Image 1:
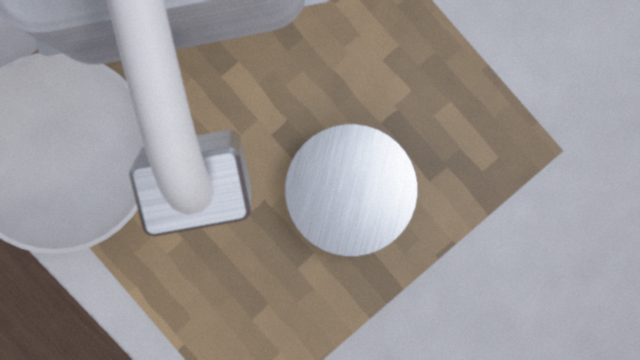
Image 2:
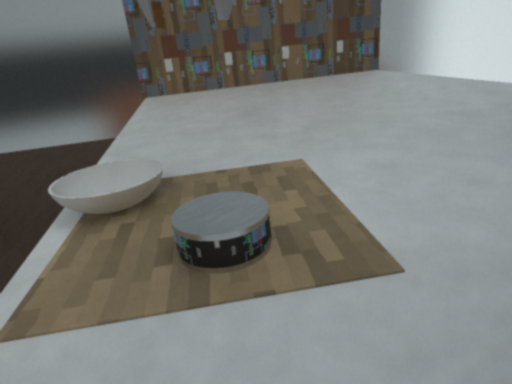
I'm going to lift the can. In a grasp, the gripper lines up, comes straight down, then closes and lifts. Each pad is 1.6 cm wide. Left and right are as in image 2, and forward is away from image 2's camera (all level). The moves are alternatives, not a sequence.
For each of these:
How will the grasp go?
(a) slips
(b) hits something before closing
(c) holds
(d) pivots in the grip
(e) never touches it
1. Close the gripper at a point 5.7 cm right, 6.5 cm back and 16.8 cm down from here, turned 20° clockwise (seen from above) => e
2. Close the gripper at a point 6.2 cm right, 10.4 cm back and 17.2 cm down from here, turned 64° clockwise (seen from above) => a
